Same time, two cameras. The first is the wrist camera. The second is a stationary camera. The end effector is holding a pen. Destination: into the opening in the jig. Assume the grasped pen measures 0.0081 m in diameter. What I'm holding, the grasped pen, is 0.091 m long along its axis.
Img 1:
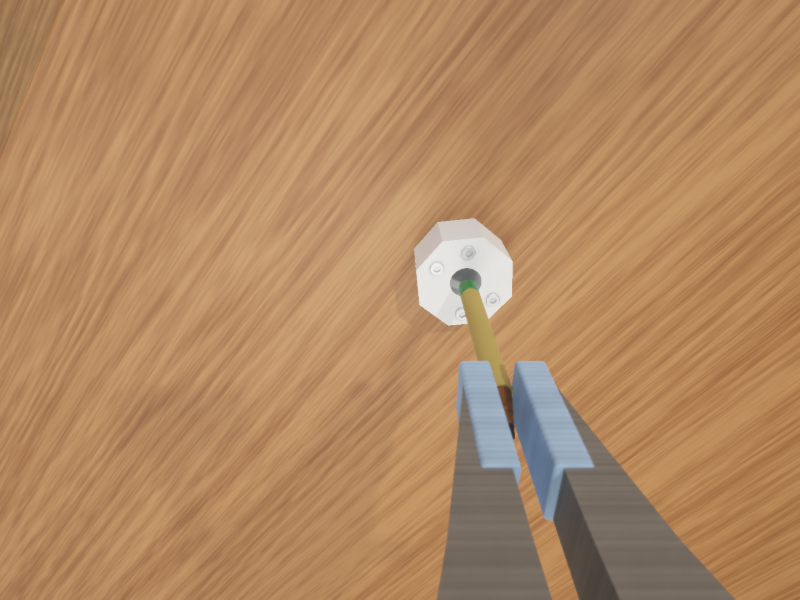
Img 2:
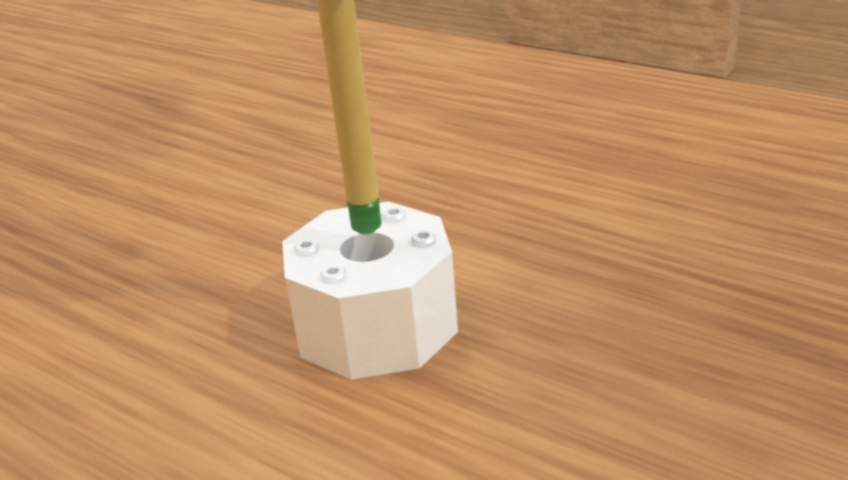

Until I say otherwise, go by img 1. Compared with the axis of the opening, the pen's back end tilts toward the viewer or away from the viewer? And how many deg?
Away, 0.4°
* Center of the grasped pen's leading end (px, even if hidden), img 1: (467, 287)
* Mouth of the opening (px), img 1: (465, 282)
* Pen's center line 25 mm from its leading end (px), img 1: (476, 316)
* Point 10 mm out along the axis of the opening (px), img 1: (468, 292)
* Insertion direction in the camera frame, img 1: [0.00, -0.46, 0.89]
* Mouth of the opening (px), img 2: (366, 246)
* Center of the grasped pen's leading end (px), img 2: (366, 227)
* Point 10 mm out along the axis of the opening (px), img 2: (362, 213)
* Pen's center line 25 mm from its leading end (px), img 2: (354, 138)
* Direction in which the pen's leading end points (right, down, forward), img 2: [0.09, 0.84, 0.53]
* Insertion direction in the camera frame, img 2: [0.08, 0.84, 0.53]
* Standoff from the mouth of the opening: 5.7 mm
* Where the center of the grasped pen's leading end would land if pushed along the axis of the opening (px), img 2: (369, 246)
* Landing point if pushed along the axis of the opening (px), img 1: (465, 281)

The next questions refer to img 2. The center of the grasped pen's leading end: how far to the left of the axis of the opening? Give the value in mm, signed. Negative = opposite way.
-0.6
